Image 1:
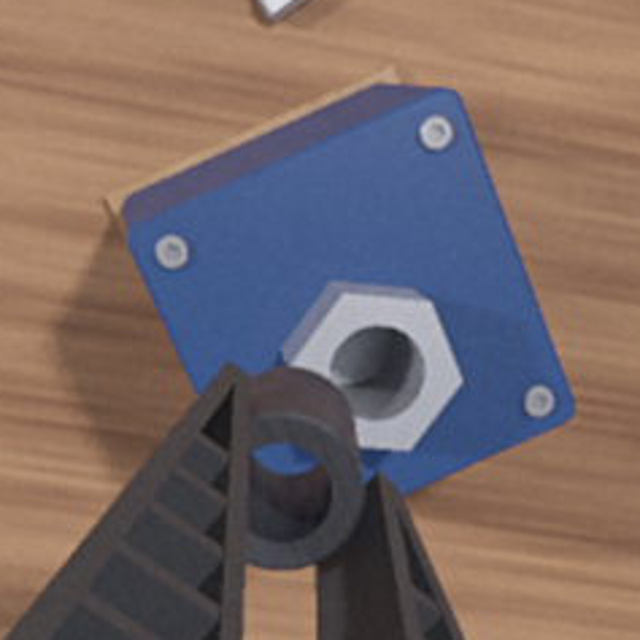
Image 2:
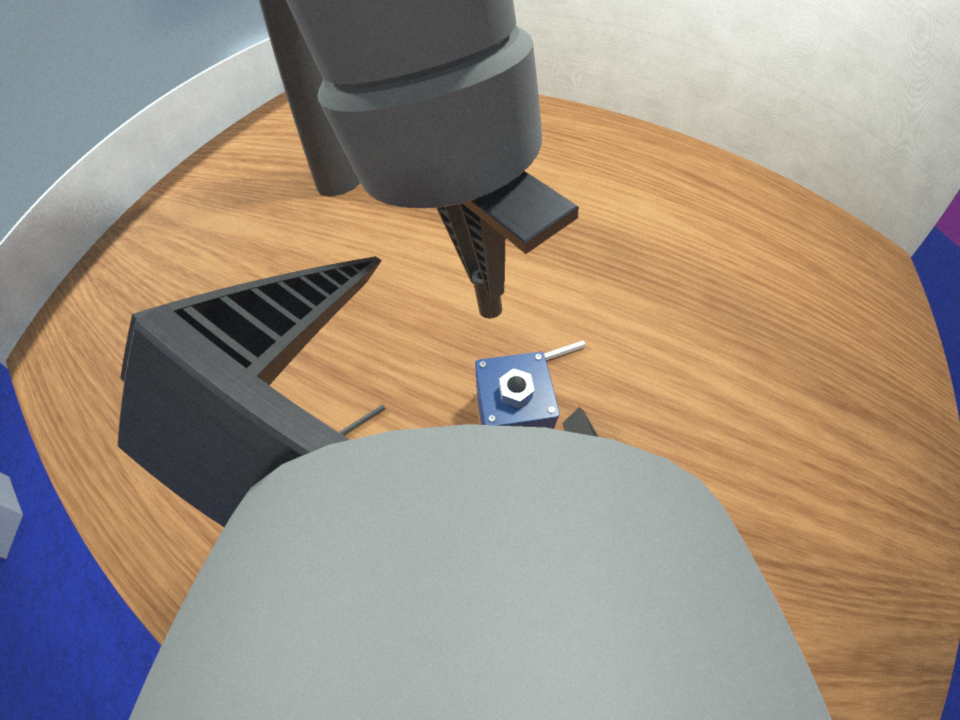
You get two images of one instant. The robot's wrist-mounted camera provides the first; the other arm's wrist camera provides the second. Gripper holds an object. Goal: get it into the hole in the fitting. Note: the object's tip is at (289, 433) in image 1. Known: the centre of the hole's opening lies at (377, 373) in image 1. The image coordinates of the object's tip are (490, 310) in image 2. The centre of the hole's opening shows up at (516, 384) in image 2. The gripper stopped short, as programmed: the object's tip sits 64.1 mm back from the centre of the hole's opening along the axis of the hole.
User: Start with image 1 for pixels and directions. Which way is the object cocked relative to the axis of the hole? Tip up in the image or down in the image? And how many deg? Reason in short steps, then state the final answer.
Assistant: Tip at (289, 433)
20 mm back along its center line: (283, 476)
If it were straight, that would be at (318, 489)
The difference has a component of 13.7 px up in the image
At about 11.4 px/mm, that's 13.7 / 11.4 = 1.2 mm
Its rear end leans asin(1.2 / 20) = 3° that way, so its tip points down in the image
Answer: Down, 3°

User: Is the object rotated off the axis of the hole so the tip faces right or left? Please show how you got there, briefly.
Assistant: Tip at (289, 433)
20 mm back along its center line: (283, 476)
If it were straight, that would be at (318, 489)
The difference has a component of 33.7 px left
At about 11.76 px/mm, that's 33.7 / 11.76 = 2.9 mm
Its rear end leans asin(2.9 / 20) = 8° that way, so its tip points right
Answer: Right

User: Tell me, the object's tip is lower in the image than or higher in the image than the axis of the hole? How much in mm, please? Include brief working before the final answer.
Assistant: Tip at (289, 433), hole at (377, 373)
Gap along the axis ≈ 64.1 mm
Pushed straight in, it lands at (232, 322)
Its miss has a component of 53.9 px up in the image
Scale that way ≈ 7.04 px/mm
Offset = 53.9 / 7.04 = 7.7 mm
Answer: Higher, 7.7 mm

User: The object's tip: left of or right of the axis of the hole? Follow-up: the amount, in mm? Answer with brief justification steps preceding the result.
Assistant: Tip at (289, 433), hole at (377, 373)
Gap along the axis ≈ 64.1 mm
Pushed straight in, it lands at (232, 322)
Its miss has a component of 144.8 px left
Scale that way ≈ 7.07 px/mm
Offset = 144.8 / 7.07 = 20.5 mm
Answer: Left, 20.5 mm
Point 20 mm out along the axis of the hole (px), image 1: (405, 404)
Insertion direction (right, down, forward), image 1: [-0.12, -0.28, 0.95]
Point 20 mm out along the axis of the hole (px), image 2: (518, 369)
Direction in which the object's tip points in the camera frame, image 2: [0.14, 0.60, 0.79]
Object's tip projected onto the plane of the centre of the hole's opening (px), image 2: (490, 368)

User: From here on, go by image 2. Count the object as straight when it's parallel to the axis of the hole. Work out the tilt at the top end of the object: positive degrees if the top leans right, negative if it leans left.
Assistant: -8°

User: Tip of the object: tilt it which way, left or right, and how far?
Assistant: 8° to the left
